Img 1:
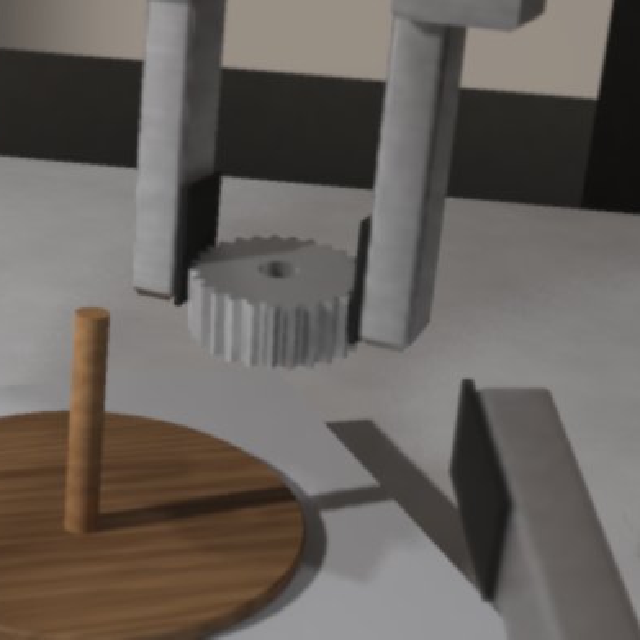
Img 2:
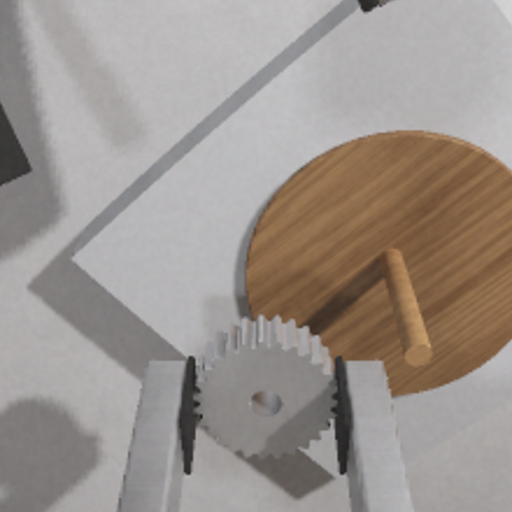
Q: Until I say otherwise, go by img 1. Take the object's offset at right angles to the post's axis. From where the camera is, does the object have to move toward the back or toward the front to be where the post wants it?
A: back

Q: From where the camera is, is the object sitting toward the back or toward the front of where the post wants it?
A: front

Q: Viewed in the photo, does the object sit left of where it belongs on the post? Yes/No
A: No

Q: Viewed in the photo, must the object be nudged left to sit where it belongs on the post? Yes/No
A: Yes

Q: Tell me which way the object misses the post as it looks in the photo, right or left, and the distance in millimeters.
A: Right, 34 millimeters

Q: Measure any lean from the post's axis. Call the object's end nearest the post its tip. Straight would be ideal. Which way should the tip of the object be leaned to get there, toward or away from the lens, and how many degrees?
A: Toward the lens, 6°

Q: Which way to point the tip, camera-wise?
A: Toward the camera.

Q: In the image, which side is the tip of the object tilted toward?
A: Right

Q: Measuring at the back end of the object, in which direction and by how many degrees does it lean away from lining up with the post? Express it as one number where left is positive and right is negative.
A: +3°
